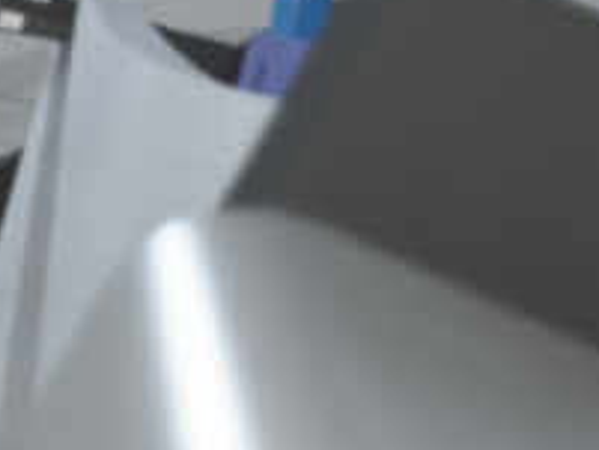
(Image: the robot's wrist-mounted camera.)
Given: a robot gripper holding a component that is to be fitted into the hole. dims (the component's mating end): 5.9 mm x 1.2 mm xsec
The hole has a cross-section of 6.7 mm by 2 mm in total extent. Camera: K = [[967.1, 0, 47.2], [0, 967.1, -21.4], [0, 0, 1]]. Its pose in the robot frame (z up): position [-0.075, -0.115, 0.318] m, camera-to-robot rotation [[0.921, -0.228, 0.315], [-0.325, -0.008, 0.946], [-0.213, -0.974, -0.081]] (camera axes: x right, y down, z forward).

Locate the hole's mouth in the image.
(258, 79)

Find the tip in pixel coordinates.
(228, 60)

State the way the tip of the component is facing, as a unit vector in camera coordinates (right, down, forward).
[0.92, 0.24, 0.31]

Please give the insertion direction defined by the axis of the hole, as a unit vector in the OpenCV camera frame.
[0.80, 0.24, 0.55]

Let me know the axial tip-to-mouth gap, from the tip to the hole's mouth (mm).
11 mm

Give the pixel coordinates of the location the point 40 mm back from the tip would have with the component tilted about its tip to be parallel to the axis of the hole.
(48, 10)

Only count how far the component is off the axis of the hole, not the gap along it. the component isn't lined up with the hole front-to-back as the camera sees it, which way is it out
forward, toward the camera

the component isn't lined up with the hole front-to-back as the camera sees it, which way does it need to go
back, away from the camera

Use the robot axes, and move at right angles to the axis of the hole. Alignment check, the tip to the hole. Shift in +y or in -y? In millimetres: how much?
+y, 2 mm

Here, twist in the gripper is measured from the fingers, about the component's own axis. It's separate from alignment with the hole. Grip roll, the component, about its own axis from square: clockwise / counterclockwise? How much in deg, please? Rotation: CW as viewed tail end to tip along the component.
Can't tell exactly from this view: probably between 1° clockwise and 29° counterclockwise. I'd look again from closer, or from another side.

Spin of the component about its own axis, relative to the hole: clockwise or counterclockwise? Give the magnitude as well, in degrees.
Can't tell exactly from this view: somewhere between 5° clockwise and 24° counterclockwise. I'd look again from closer, or from another side.

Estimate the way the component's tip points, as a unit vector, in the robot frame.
[0.89, -0.01, -0.46]

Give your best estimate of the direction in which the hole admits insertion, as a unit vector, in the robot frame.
[0.86, 0.26, -0.45]

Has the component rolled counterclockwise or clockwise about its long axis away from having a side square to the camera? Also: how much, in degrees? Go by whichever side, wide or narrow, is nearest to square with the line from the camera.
Unclear from this view: probably between 18° clockwise and 11° counterclockwise. A closer look or another angle would help.

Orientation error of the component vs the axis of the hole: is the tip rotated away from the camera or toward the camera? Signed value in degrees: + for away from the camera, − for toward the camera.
-16

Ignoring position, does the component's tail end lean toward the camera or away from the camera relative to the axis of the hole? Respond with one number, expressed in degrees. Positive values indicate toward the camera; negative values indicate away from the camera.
-16

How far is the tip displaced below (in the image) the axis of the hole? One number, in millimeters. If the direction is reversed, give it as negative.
-2

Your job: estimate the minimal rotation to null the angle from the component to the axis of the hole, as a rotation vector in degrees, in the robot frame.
[7, 0, 14]

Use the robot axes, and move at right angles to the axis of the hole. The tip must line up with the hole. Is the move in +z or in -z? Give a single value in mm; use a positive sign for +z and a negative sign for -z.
-1
